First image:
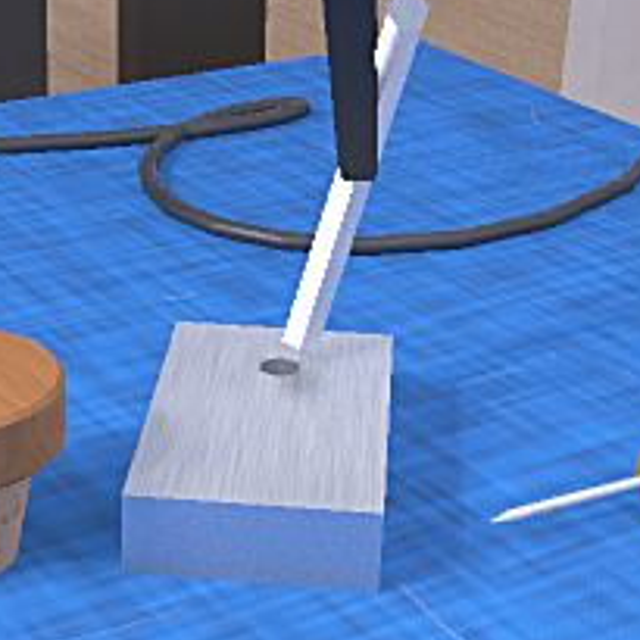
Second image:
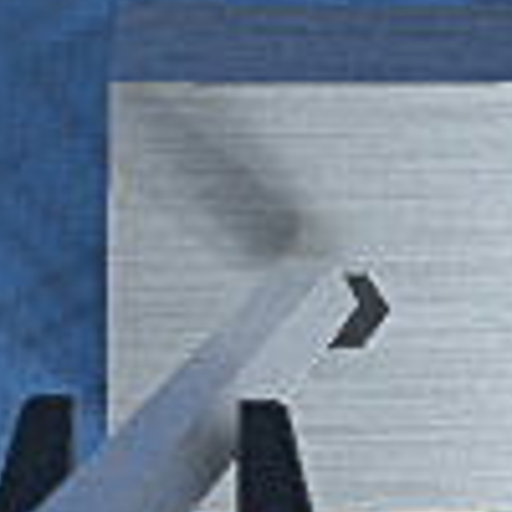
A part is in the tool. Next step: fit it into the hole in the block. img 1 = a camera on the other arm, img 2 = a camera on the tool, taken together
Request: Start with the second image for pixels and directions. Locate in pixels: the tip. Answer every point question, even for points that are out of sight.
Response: [310, 297]

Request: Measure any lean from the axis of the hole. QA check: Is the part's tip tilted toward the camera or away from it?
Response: The tip is tilted 16.3° away from the camera.

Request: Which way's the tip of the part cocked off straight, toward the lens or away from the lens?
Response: Away

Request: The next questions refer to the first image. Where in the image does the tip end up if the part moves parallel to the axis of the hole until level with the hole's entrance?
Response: [297, 362]

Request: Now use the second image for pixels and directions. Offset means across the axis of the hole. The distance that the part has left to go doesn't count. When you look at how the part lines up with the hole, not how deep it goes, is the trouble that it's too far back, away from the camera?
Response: No

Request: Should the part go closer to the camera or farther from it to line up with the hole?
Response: Farther

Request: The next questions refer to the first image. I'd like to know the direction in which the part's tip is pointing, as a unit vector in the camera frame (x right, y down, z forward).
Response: [-0.30, 0.93, 0.19]

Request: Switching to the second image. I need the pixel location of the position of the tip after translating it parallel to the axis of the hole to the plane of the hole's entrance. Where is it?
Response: [308, 276]

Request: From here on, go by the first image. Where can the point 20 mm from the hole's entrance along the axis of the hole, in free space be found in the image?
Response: [283, 266]

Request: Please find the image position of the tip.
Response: [298, 347]

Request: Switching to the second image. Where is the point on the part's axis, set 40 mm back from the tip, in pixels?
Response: [158, 469]

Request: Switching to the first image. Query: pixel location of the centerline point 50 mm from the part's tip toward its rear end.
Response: [383, 85]

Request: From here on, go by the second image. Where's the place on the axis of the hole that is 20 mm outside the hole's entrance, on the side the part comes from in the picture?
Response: [349, 453]

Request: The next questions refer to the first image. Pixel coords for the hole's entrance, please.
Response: [279, 366]

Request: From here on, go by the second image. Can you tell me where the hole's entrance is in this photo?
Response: [336, 310]

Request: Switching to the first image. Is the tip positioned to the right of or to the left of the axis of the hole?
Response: right

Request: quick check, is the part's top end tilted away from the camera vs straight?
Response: yes
